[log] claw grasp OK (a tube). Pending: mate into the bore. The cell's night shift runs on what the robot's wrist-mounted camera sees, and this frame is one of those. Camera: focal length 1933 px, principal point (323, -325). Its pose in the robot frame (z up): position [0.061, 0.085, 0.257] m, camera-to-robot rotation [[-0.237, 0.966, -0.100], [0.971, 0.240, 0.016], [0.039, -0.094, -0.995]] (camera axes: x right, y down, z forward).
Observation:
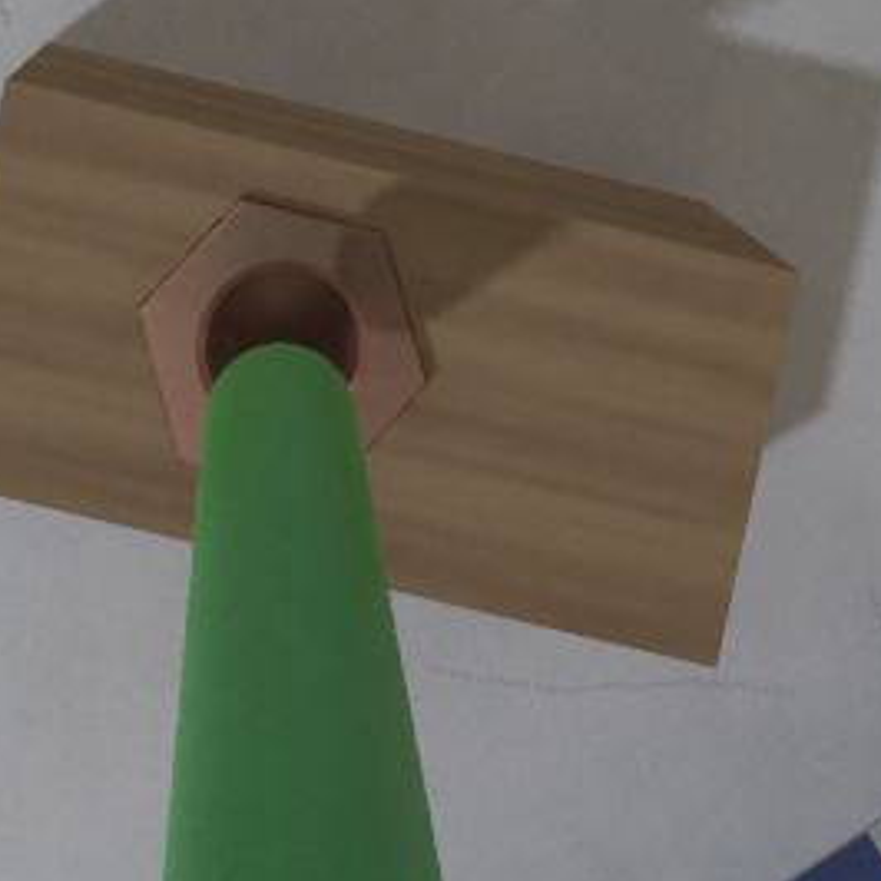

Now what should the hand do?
It's lined up and straight, so guide it straight in.

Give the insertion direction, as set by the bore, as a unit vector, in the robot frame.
[0.00, 0.00, -1.00]

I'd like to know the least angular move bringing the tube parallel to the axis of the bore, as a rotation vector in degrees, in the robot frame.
[0, 0, 0]

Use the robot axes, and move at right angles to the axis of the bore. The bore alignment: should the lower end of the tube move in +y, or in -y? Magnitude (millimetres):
+y, 0.5 mm

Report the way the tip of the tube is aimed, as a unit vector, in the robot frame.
[0.00, 0.00, -1.00]
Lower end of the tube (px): (280, 421)
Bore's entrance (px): (283, 348)
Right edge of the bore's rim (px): (360, 348)
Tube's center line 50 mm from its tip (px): (291, 664)
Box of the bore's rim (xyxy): [205, 269, 360, 428]
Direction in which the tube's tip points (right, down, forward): [-0.04, 0.10, 0.99]
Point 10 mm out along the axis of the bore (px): (285, 376)

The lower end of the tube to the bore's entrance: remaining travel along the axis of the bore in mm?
Can't tell exactly from nearly end-on: about 17 to 38 mm. A side view would settle it.
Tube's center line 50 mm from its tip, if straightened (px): (294, 668)
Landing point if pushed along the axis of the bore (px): (276, 354)
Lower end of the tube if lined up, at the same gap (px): (287, 415)
